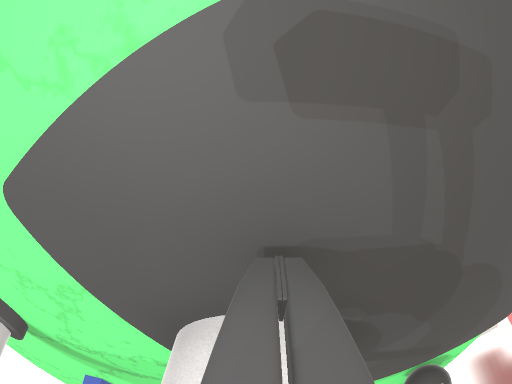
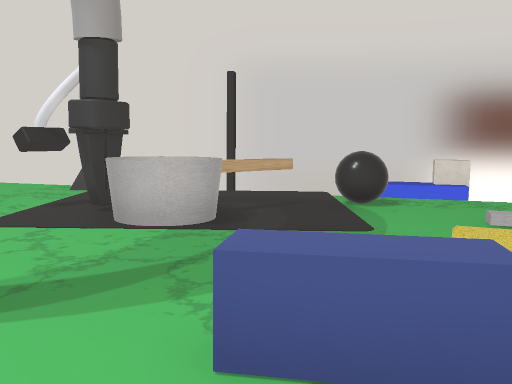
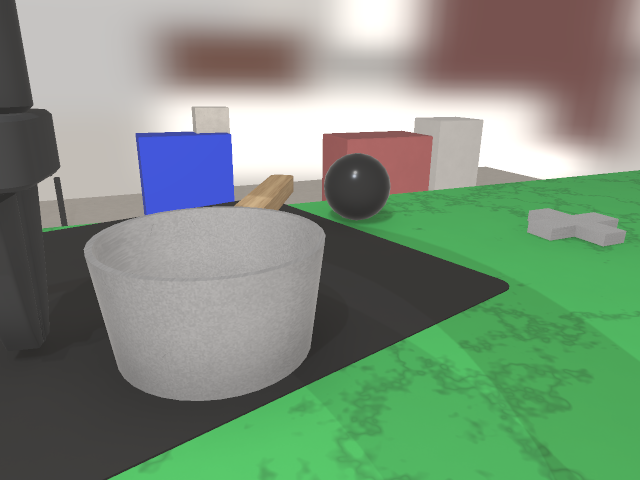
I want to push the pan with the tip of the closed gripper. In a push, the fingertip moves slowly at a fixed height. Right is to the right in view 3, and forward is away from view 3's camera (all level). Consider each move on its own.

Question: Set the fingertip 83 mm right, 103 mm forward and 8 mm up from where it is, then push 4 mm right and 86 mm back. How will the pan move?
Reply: It slides, and turns counterclockwise by about 25° (seen from above).

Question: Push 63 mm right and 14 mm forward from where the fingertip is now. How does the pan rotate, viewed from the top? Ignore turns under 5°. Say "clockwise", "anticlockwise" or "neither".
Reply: neither

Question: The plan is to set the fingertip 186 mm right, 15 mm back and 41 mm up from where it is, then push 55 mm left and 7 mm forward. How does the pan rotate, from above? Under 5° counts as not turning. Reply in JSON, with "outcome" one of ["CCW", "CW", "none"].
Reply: {"outcome": "CW"}

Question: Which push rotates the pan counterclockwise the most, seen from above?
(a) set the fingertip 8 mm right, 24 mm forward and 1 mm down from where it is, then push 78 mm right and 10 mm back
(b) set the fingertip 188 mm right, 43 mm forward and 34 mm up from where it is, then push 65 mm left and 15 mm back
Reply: (a)

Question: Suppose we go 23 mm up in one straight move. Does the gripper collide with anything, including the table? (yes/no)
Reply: no
